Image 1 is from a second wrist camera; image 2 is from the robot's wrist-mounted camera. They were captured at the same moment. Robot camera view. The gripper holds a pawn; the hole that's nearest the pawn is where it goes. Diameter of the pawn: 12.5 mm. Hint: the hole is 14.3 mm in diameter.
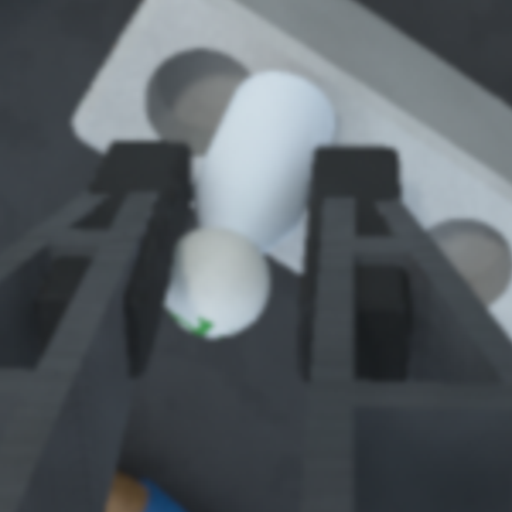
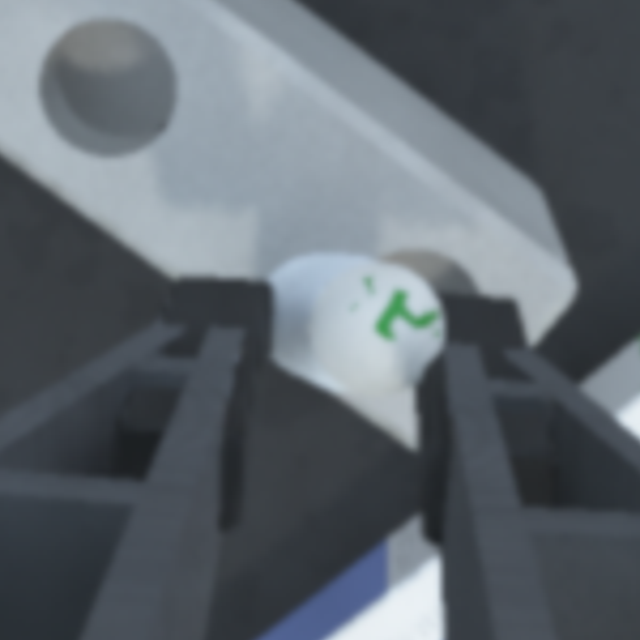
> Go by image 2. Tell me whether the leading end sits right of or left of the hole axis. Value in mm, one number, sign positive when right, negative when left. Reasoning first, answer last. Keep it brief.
Leading end at (316,315), hole at (415,314)
Gap along the axis ≈ 2.2 mm
Pushed straight in, it lands at (317,308)
Its miss has a component of 97.8 px left
Scale that way ≈ 9.66 px/mm
Offset = 97.8 / 9.66 = 10.1 mm
Answer: -10.1

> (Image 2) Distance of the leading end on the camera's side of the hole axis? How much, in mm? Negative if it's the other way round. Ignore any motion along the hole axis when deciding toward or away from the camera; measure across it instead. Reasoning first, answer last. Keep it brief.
Image 2: leading end at (316,315), hole at (415,314)
Image 1: leading end at (284,111), hole at (202,103)
Let g be the gap along the axis, d the offset away from image 2's camera, and s the offset to the right in image 2
s ≈ -10.1 mm
In image 2 it looks -0.5 mm out along the axis: 0.34 g + 0.94 d + 0.09 s = -0.5
In image 1 it looks -2.2 mm out along the axis: 0.38 g - 0.87 d + 0.33 s = -2.2
Solving: g = 2.2 mm, d = -0.4 mm
Answer: 0.4

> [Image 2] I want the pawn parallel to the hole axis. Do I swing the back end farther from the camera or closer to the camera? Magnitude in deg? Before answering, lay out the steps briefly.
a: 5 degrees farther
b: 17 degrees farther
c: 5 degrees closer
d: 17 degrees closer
Leading end at (316,315)
30 mm back along its center line: (381,330)
If it were straight, that would be at (301,436)
The difference has a component of 98.8 px closer to the camera
At about 11.16 px/mm, that's 98.8 / 11.16 = 8.9 mm
Its back end leans asin(8.9 / 30) = 17° that way, so its leading end points farther from the camera
Answer: b
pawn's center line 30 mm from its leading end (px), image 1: (210,294)
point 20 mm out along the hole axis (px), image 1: (180,171)
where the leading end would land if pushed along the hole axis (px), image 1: (285,105)

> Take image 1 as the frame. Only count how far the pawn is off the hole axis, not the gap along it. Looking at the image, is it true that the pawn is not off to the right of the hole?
No

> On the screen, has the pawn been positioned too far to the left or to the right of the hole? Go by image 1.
It has been positioned too far to the right.
